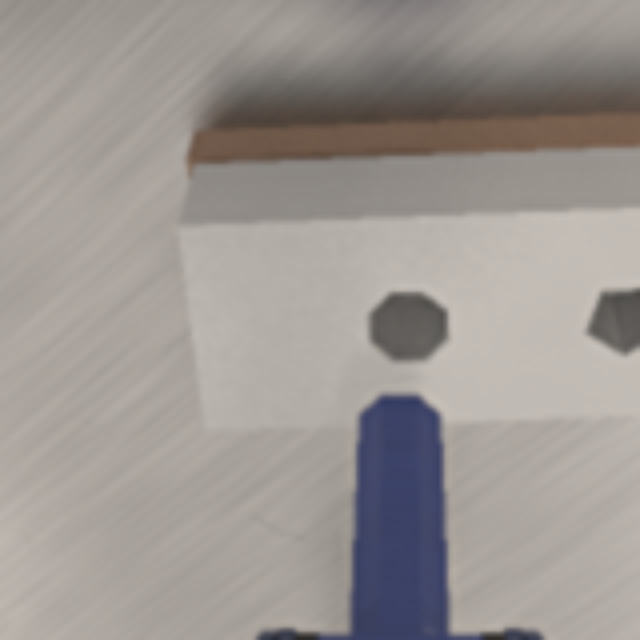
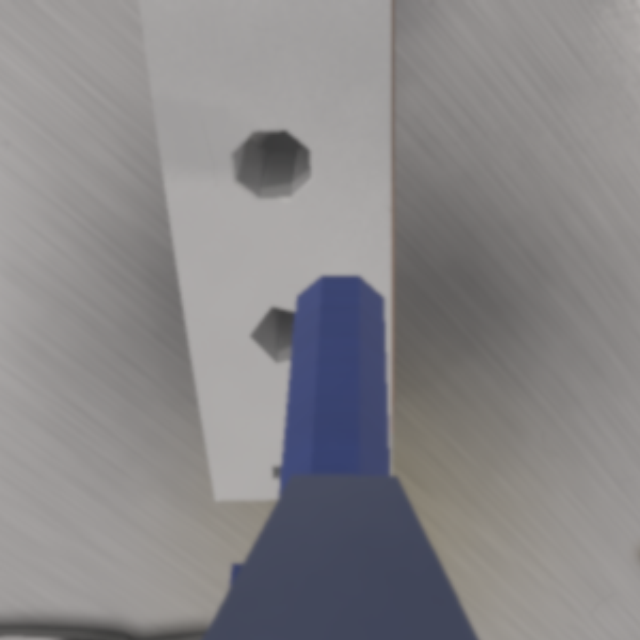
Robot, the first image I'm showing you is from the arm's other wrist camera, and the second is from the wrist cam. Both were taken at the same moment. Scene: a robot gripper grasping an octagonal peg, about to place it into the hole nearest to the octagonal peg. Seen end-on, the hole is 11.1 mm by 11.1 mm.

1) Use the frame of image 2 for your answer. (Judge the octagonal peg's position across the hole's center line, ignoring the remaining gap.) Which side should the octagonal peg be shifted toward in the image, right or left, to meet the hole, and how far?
Left, 10.3 mm
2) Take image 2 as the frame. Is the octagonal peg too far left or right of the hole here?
right
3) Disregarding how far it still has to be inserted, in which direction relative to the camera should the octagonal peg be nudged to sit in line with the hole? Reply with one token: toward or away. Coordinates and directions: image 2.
away
